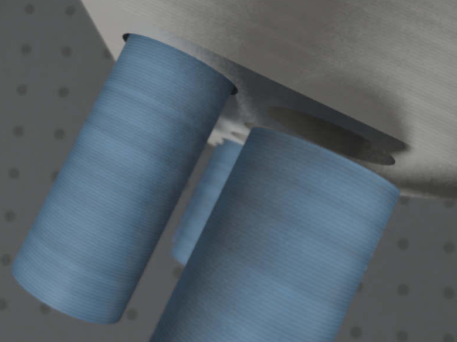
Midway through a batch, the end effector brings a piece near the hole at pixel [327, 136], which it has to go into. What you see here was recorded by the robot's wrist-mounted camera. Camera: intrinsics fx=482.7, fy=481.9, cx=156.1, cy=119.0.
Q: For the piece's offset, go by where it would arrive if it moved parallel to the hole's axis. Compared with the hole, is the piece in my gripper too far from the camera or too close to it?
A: It's too close to the camera.
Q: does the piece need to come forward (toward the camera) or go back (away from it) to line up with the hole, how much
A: back, 20 mm
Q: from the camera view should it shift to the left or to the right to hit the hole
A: to the left
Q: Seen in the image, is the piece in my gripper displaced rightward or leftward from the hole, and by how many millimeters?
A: Rightward, 1 mm
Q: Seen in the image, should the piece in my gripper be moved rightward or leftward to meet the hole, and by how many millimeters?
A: Leftward, 1 mm
